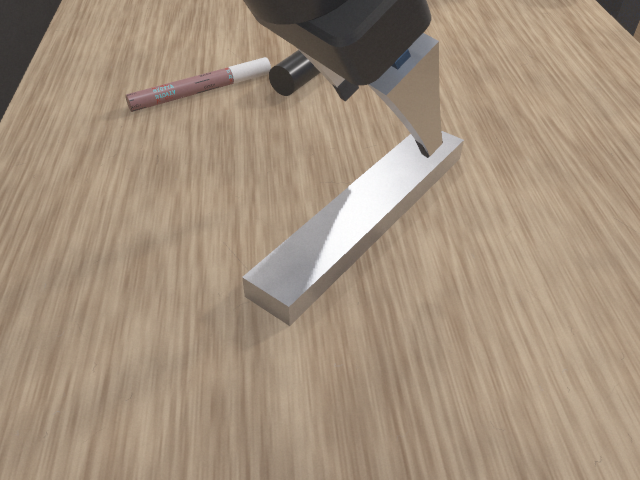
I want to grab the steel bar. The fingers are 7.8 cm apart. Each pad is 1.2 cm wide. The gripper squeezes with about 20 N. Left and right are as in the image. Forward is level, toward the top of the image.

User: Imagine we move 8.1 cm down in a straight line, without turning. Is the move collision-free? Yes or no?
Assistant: No
